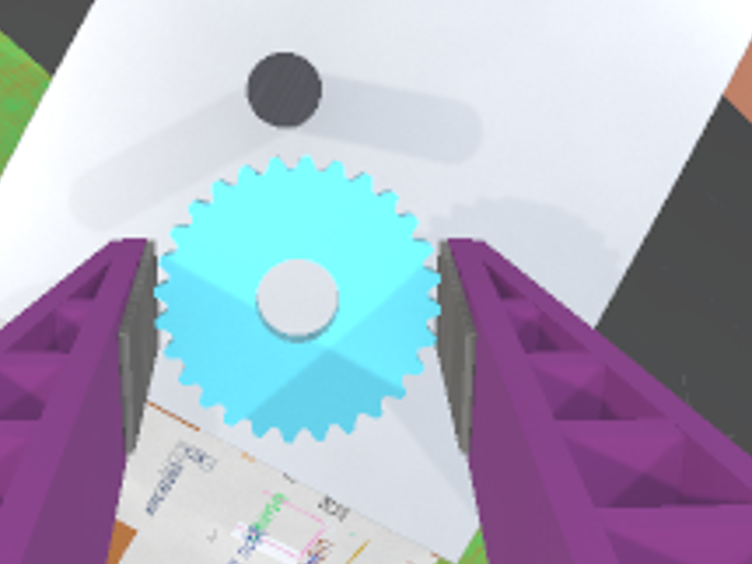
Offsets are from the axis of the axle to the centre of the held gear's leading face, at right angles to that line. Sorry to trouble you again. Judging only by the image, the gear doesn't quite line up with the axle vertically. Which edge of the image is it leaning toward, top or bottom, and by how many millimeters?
Bottom, 28.3 mm
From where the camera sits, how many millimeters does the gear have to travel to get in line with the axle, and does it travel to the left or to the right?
1.9 mm, to the left
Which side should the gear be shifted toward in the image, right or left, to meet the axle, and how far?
Left, 1.9 mm
